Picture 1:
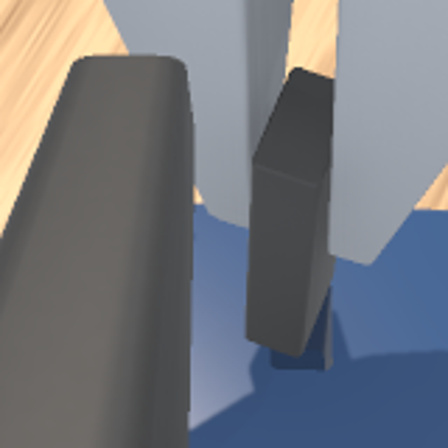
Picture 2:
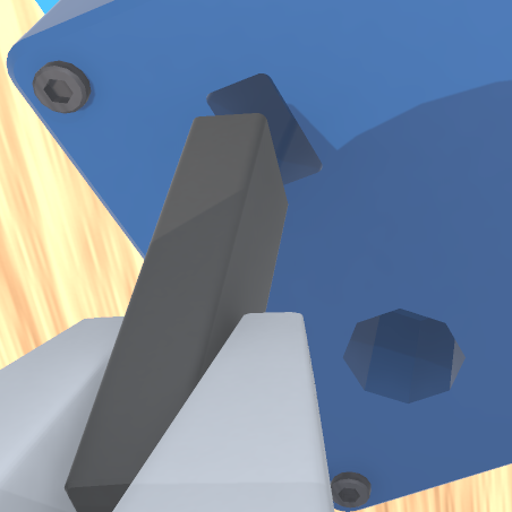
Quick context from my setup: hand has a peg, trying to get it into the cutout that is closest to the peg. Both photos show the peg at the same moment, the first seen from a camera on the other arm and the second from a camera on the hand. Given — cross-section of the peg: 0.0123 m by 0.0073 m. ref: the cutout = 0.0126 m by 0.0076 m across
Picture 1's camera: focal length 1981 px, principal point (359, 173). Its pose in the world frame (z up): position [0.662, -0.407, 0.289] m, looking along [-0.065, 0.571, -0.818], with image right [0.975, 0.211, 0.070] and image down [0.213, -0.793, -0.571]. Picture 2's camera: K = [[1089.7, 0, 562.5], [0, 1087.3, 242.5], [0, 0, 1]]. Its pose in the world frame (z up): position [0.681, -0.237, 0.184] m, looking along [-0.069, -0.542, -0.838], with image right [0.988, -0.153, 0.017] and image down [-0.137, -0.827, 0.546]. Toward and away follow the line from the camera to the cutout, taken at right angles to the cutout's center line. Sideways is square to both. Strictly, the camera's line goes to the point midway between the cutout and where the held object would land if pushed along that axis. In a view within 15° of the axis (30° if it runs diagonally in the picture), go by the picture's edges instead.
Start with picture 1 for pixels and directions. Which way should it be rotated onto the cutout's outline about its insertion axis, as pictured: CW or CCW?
CCW
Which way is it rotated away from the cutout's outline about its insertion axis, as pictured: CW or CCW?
CW
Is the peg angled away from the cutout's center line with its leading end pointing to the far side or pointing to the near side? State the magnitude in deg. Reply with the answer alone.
Far side, 8°
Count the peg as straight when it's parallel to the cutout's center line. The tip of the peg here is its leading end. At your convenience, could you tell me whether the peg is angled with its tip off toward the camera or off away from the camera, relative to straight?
Away
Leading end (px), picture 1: (289, 305)
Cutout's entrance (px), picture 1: (301, 324)
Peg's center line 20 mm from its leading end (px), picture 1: (295, 233)
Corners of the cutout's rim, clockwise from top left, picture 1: (270, 279), (332, 281), (332, 370), (269, 369)
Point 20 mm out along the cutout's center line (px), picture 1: (309, 235)
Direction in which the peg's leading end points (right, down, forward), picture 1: [-0.07, 0.46, 0.89]
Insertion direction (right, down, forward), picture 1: [-0.07, 0.57, 0.82]
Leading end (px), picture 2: (242, 163)
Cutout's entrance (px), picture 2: (265, 133)
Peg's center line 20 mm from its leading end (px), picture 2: (205, 295)
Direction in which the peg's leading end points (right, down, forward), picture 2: [-0.06, -0.65, 0.76]
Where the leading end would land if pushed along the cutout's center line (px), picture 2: (253, 140)
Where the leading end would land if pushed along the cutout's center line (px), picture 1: (287, 326)
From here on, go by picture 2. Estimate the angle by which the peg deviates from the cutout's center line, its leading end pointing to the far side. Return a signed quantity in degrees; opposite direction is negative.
-5
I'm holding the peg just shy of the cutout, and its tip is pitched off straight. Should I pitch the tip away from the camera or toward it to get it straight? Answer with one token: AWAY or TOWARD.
AWAY
